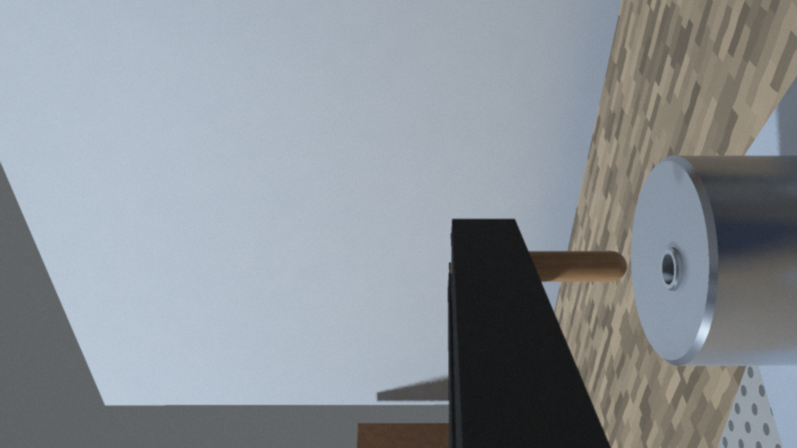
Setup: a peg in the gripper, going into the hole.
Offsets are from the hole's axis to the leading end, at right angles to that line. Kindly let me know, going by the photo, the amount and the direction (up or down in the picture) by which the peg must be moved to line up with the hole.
Down, 1 mm

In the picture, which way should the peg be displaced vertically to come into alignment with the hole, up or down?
Down

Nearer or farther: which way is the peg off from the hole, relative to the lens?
Nearer

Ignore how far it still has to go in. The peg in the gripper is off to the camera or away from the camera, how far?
To the camera, 4 mm.

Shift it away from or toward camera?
Away

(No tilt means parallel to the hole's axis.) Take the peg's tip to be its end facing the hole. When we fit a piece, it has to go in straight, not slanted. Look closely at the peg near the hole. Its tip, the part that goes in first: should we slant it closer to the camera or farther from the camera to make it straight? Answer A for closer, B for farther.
A

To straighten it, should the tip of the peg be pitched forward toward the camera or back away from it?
The tip should be pitched forward toward the camera.
